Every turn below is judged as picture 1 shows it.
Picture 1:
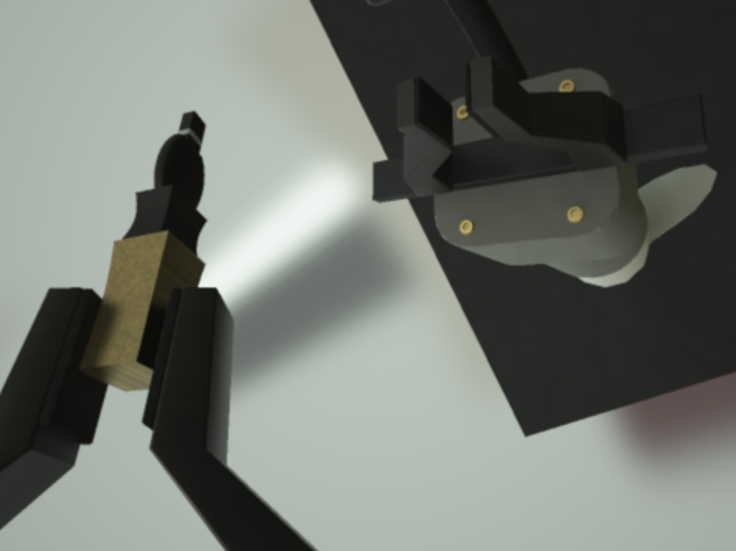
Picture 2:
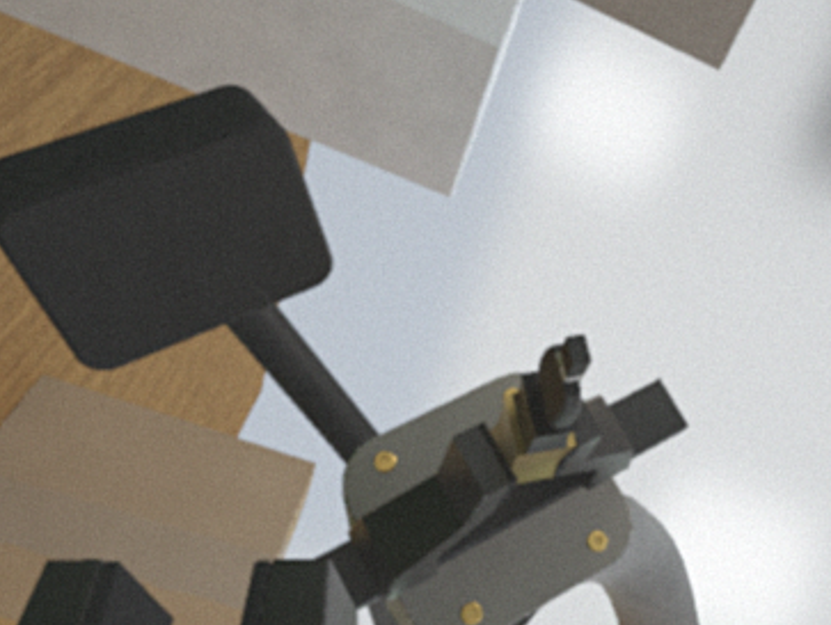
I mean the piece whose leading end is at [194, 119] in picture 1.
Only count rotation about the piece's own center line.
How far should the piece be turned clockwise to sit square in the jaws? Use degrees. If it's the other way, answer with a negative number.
17

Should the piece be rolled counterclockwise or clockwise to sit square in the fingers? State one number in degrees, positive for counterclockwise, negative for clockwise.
-17

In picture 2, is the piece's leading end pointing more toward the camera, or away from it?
Toward
